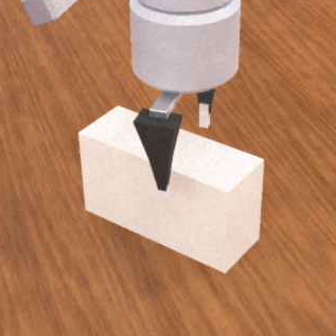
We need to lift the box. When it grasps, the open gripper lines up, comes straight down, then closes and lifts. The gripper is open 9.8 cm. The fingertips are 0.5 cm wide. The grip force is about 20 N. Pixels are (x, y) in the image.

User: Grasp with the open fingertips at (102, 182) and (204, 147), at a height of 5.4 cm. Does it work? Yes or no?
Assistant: Yes
